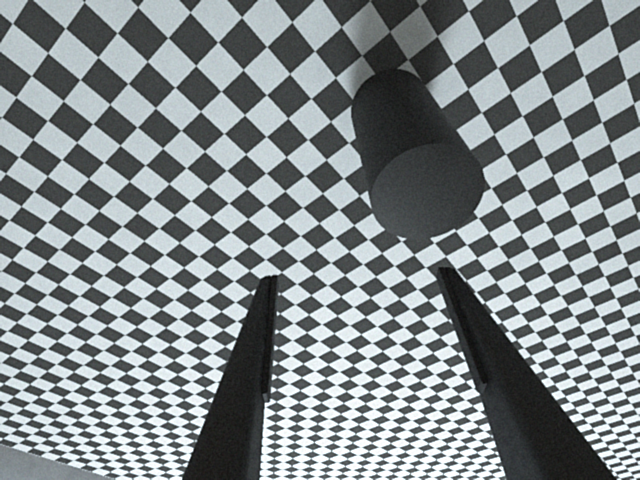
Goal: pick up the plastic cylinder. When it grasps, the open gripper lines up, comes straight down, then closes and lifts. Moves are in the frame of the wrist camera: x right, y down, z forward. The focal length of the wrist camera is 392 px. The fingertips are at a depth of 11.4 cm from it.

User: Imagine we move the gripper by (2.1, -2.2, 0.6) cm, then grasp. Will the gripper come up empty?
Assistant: Yes
